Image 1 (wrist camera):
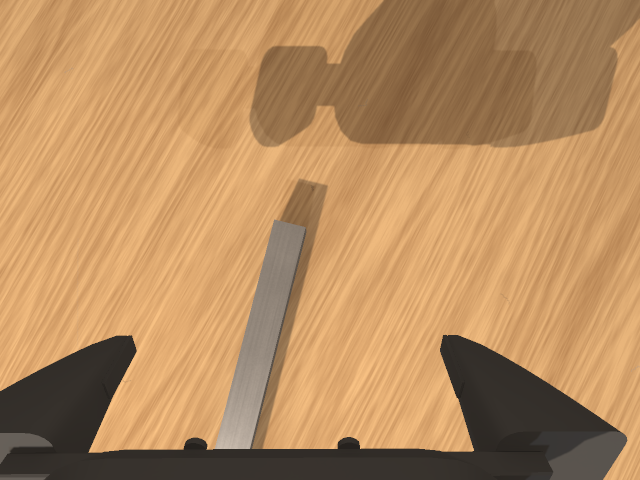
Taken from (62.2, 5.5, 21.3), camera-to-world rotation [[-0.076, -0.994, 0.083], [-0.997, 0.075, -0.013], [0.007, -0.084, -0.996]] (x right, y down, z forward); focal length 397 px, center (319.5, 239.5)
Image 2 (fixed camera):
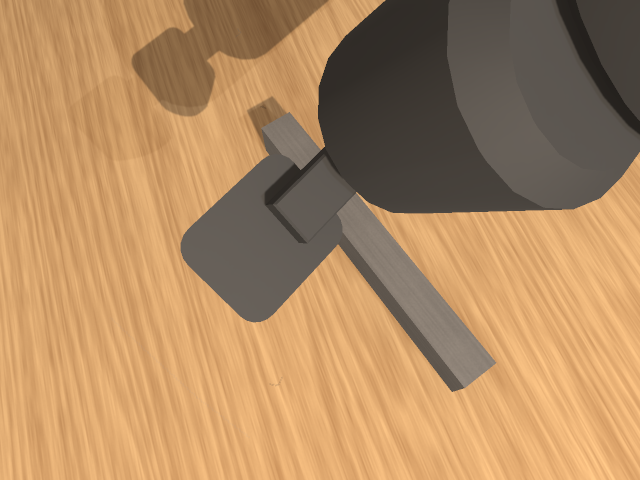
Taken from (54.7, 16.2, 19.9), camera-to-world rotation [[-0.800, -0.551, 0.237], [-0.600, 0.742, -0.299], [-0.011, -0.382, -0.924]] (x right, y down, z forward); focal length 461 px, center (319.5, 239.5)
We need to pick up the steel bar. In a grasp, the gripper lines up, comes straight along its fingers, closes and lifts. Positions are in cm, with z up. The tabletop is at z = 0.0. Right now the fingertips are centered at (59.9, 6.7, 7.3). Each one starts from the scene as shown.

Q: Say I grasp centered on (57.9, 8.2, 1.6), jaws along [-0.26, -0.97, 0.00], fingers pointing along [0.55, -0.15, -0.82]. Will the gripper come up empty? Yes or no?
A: No

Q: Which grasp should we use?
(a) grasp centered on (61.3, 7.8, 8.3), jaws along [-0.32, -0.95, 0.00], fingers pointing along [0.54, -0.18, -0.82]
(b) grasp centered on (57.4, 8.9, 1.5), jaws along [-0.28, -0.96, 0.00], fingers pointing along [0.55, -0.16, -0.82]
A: (b)

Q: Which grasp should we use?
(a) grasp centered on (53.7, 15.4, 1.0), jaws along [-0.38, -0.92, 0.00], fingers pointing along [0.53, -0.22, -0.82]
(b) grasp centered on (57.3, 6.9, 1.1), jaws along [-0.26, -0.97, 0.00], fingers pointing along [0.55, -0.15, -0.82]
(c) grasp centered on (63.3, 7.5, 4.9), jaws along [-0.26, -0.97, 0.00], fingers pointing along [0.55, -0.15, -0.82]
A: (b)

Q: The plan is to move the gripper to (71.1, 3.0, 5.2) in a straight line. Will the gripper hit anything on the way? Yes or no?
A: No

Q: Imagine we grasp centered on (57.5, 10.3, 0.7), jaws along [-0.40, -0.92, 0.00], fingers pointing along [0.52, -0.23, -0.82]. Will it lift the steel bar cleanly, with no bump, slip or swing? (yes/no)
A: yes

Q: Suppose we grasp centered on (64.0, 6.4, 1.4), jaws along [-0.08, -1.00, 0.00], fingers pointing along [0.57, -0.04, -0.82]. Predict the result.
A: It swings in the fingers, since they grip too far from its center of mass.

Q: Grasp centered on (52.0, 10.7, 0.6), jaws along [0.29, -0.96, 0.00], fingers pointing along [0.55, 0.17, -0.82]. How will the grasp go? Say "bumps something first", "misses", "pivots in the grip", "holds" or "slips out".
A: pivots in the grip

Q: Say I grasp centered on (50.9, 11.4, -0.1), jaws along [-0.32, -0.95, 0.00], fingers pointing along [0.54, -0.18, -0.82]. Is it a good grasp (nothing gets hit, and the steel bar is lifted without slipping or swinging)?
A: No

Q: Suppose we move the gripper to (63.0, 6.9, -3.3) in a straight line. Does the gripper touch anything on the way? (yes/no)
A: yes

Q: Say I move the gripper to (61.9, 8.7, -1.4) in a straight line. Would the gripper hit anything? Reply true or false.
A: true

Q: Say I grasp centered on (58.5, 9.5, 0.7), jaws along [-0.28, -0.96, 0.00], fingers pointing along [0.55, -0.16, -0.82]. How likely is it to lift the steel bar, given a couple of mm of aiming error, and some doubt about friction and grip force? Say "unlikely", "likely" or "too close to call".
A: likely

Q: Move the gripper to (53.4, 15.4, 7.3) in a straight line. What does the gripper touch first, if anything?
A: Nothing
